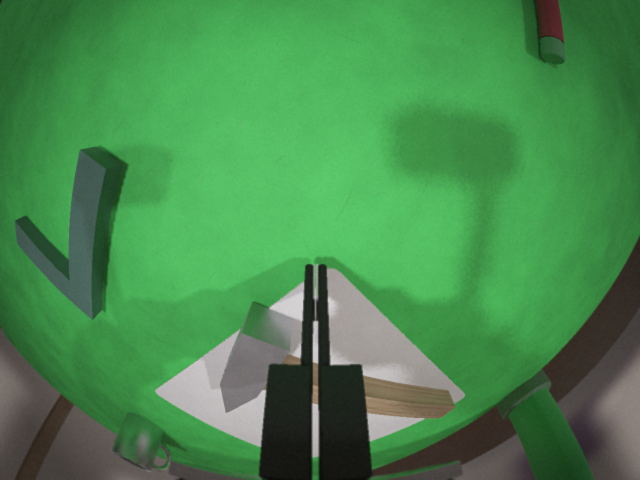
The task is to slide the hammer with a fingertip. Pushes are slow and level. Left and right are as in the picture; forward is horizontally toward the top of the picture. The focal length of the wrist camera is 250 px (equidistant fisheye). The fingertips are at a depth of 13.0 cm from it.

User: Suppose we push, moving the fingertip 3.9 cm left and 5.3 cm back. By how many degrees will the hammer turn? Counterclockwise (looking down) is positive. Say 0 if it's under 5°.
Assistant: 13

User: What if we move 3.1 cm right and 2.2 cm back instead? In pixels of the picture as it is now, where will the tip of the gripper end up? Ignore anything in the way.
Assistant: (369, 308)
